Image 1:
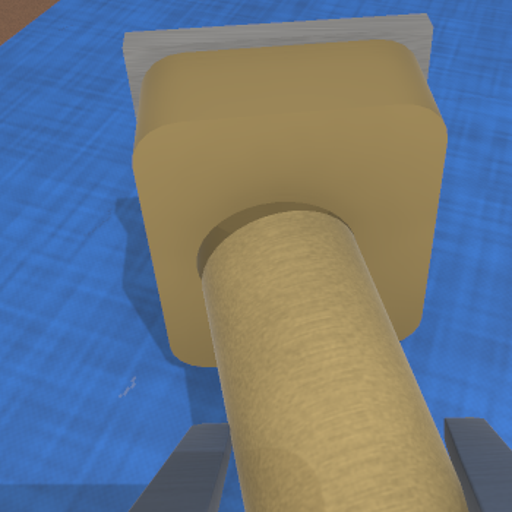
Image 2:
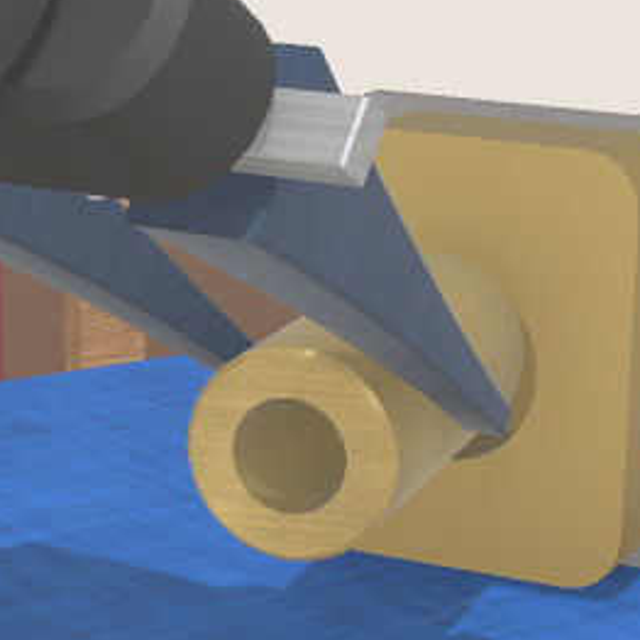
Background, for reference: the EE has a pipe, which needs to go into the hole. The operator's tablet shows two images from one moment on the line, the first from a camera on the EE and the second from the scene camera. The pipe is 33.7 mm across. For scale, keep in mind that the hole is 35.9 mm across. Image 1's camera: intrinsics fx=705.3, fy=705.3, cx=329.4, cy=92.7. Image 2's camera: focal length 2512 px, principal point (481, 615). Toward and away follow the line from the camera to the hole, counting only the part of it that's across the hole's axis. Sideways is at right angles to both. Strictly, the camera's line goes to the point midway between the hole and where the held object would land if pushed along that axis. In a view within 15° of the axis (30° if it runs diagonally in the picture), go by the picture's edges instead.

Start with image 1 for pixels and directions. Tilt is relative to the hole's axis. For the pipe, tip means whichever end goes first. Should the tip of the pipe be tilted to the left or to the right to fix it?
The tip should be tilted to the right.

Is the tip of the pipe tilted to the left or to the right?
The tip is tilted to the left.

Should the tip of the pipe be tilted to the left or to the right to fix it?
The tip should be tilted to the right.

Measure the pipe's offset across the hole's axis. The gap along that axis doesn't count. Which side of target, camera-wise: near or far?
Near.
